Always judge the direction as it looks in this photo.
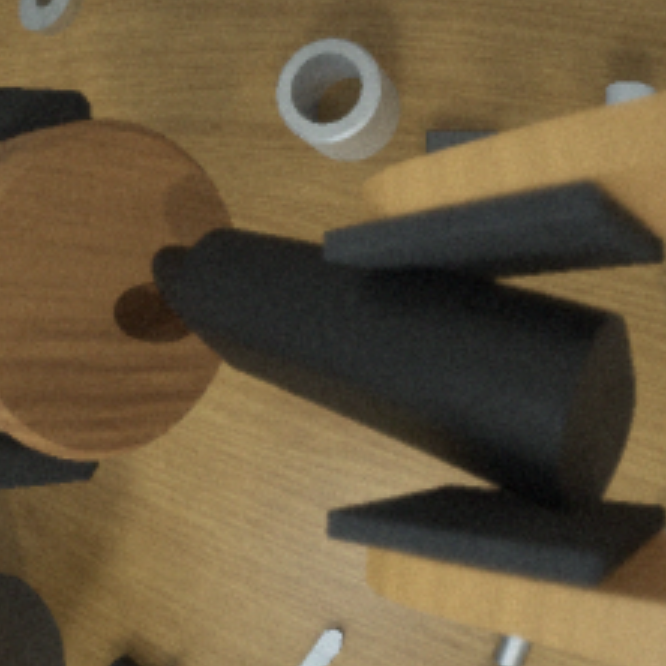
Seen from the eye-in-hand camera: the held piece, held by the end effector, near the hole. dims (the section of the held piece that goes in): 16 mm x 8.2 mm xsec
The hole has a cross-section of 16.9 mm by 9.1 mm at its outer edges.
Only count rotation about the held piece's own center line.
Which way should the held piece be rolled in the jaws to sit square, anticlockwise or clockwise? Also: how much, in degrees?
31° anticlockwise
